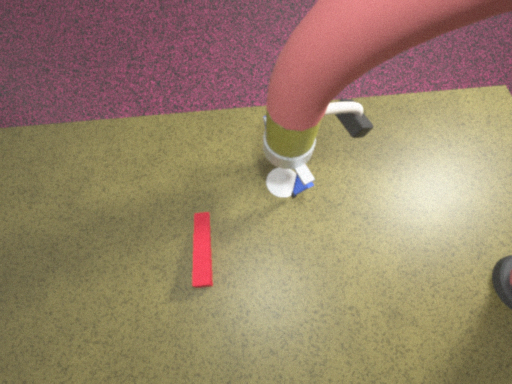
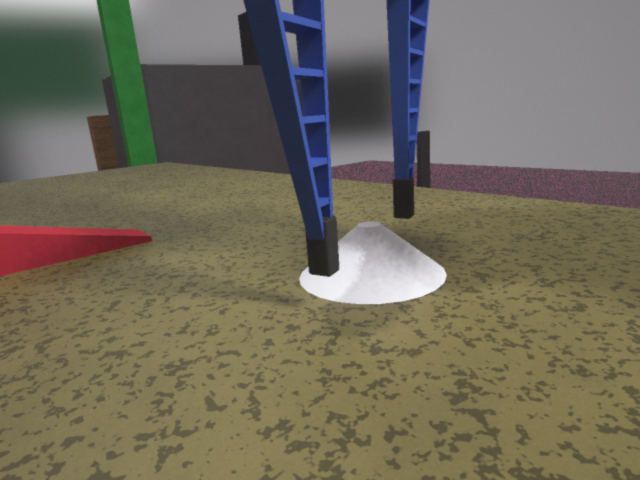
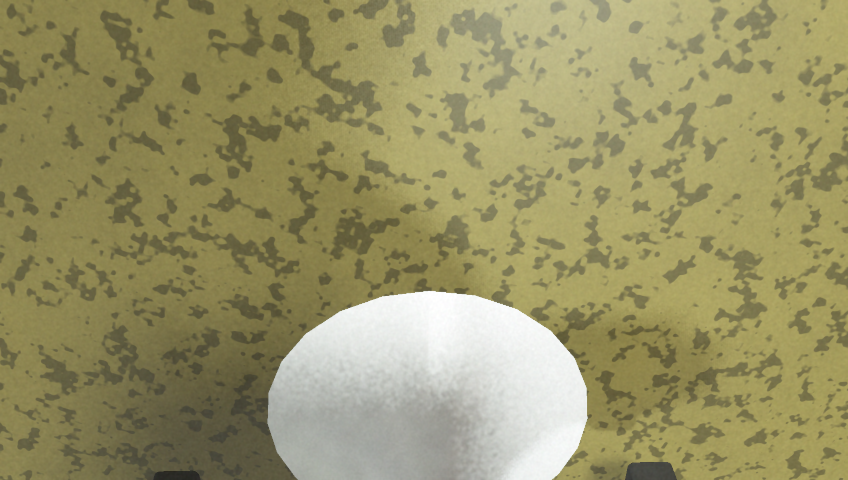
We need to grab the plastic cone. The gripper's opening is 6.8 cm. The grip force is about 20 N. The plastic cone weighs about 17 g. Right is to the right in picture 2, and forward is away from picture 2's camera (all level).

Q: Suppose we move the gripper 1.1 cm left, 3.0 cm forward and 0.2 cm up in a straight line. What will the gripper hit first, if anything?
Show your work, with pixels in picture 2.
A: Path of the gripper's tip: [371, 239] to [338, 218]
Height above the table: 1.3 cm to 1.5 cm
Nothing is in the way.
Answer: Nothing
